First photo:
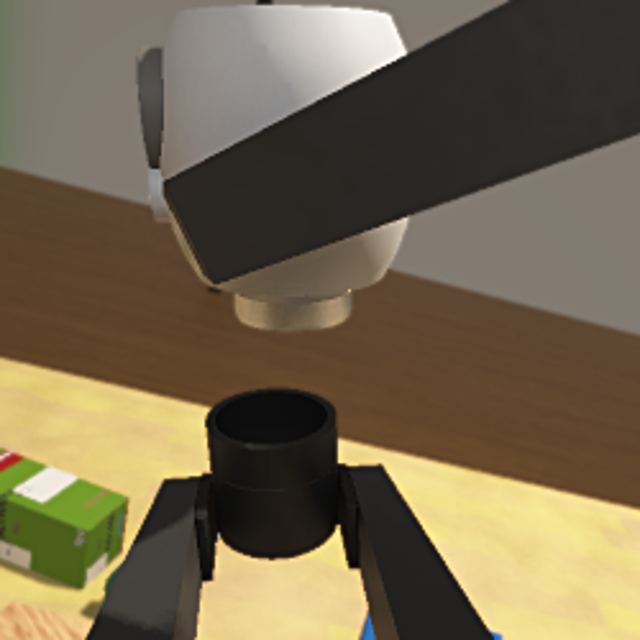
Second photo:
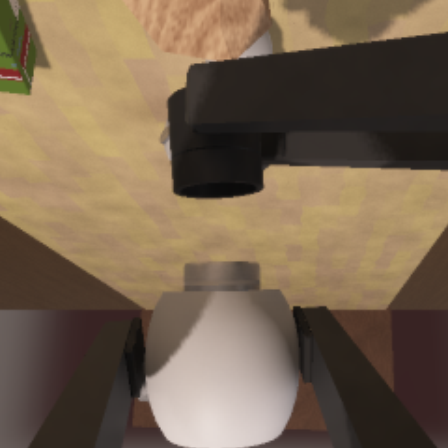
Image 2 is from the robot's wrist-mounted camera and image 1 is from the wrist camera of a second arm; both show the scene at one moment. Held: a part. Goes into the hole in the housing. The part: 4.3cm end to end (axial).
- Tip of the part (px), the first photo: (293, 314)
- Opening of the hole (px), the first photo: (271, 416)
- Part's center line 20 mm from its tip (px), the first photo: (289, 188)
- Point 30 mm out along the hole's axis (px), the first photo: (261, 250)
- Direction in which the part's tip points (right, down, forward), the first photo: [0.00, 0.89, 0.45]
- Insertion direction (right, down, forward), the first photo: [0.00, 0.87, 0.50]
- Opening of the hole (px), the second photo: (218, 190)
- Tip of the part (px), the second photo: (222, 263)
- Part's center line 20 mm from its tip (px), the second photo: (223, 341)
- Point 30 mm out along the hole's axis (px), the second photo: (226, 303)
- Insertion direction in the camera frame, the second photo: [-0.07, -1.00, 0.00]
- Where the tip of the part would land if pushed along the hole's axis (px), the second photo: (217, 186)
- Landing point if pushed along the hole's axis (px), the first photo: (298, 417)

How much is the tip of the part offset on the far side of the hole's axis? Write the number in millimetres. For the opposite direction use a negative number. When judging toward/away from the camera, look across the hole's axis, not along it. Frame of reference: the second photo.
-4.9

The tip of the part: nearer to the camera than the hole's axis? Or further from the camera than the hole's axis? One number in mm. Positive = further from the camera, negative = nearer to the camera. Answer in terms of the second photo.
-4.9

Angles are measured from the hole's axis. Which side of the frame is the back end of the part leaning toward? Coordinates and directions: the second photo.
Left

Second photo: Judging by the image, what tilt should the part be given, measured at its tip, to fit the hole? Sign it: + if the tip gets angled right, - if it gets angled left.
-3°

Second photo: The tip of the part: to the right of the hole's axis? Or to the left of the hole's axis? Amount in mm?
0.4 mm left

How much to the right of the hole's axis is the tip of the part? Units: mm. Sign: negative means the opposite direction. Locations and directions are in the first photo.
4.8
